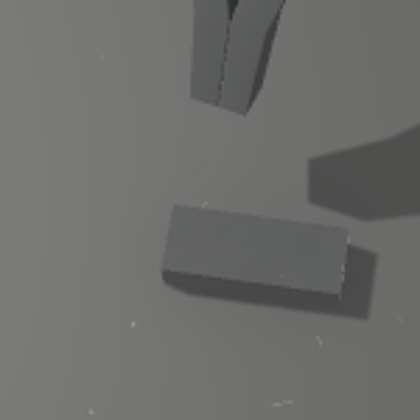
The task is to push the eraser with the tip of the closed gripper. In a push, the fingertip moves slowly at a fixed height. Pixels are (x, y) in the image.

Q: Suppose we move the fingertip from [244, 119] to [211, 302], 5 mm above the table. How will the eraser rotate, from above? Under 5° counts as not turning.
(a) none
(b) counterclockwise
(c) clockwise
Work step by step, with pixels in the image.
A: In the image, it goes mostly down.
The center of mass is at [255, 256].
The push's line passes left of the center of mass.
Pushing down, left of the center of mass, turns it counterclockwise.
Answer: b
